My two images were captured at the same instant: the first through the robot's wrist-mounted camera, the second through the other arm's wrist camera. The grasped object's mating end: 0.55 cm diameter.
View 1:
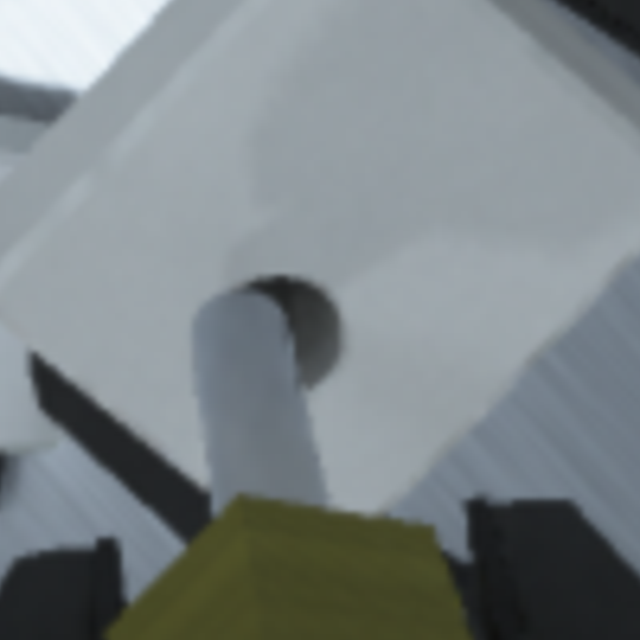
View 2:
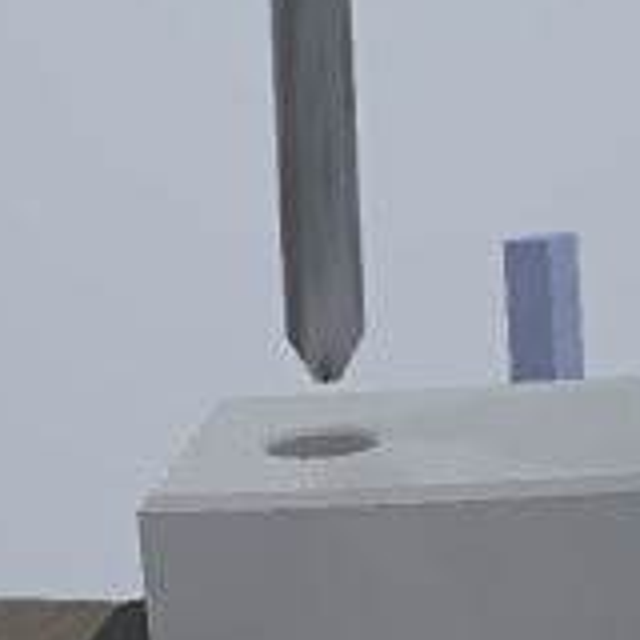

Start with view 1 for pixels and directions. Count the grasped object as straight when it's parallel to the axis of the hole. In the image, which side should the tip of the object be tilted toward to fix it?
Right

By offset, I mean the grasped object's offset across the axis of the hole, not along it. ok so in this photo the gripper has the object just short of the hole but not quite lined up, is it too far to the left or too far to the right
too far to the left

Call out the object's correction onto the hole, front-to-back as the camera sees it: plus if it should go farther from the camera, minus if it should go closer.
+2.8 mm

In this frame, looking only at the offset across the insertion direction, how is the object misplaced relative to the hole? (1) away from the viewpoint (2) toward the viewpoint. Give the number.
2
